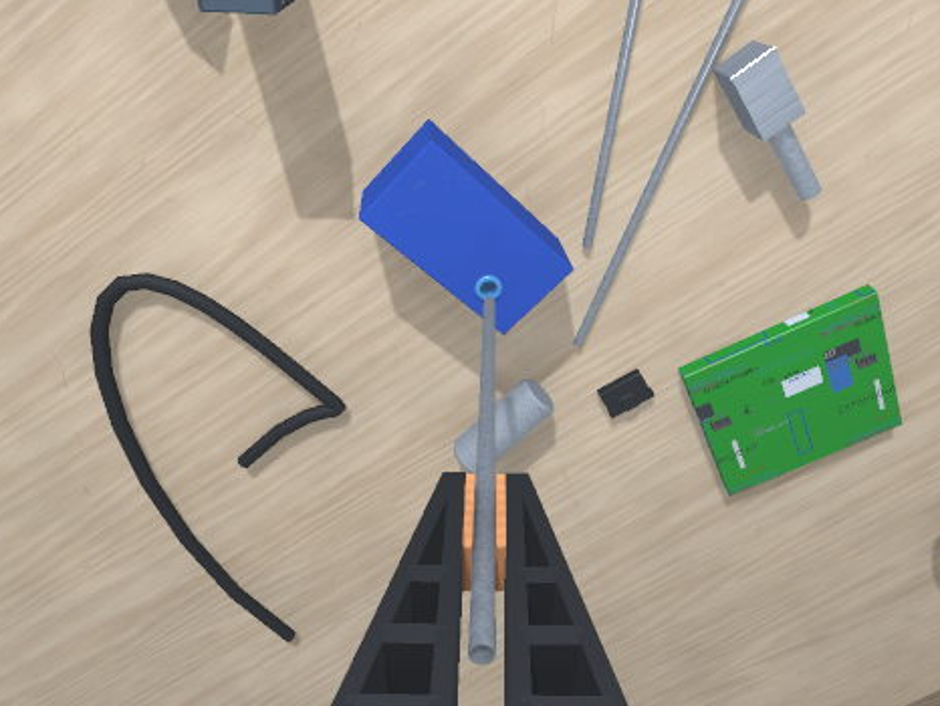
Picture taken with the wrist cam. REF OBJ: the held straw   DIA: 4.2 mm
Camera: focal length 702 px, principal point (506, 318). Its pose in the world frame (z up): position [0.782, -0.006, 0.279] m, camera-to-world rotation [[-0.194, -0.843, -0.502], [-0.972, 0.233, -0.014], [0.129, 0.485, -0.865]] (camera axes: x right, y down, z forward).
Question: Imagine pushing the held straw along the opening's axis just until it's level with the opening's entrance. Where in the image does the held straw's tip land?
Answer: (484, 283)
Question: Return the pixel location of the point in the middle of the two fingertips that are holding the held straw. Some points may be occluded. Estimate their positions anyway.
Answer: (485, 496)
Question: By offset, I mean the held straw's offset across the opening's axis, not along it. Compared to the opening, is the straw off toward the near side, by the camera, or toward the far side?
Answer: Toward the near side, 3.0 mm.
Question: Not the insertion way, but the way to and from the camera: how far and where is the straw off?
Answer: 3.0 mm too close to the camera
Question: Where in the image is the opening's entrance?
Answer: (488, 289)
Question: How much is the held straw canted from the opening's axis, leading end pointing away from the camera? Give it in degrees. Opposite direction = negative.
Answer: 10.4
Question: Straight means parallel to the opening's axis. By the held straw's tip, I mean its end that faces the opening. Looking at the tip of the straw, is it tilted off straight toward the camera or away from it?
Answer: Away
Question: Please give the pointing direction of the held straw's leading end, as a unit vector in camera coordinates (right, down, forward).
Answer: [-0.02, -0.34, 0.94]
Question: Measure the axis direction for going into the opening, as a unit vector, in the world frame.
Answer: [0.00, 0.00, -1.00]
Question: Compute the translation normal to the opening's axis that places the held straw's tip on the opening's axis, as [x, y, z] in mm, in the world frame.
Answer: [-3.0, -0.9, 0.0]
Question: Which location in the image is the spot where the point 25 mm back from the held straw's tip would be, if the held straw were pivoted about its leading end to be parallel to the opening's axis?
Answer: (497, 335)
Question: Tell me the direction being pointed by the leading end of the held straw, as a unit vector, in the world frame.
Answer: [-0.18, -0.08, -0.98]
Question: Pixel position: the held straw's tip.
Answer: (489, 301)
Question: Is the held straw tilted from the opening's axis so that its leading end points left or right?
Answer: right
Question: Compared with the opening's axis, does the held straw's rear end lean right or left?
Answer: left
